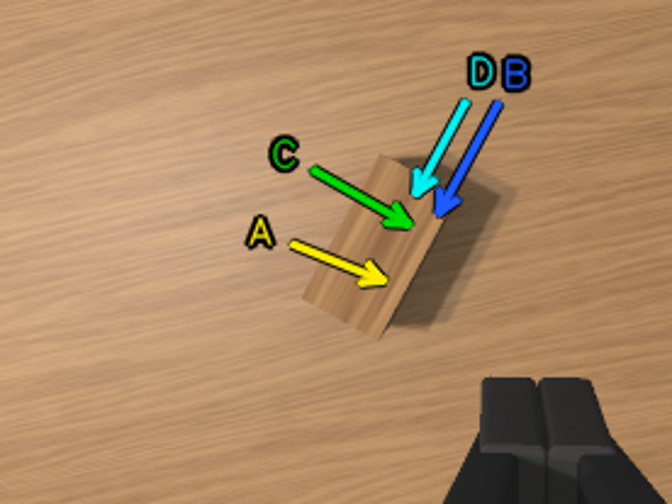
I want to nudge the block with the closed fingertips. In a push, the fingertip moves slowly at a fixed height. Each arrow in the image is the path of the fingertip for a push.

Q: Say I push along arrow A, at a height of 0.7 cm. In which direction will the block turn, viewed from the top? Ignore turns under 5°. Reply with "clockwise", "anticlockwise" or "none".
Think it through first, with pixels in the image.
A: The push goes from [293, 244] to [383, 280].
In the image, it goes mostly right.
The center of mass is at [384, 244]. Projected to the push's height, it's at [388, 242].
The push's line passes below the center of mass.
Pushing right, below the center of mass, turns it counterclockwise.
Answer: anticlockwise
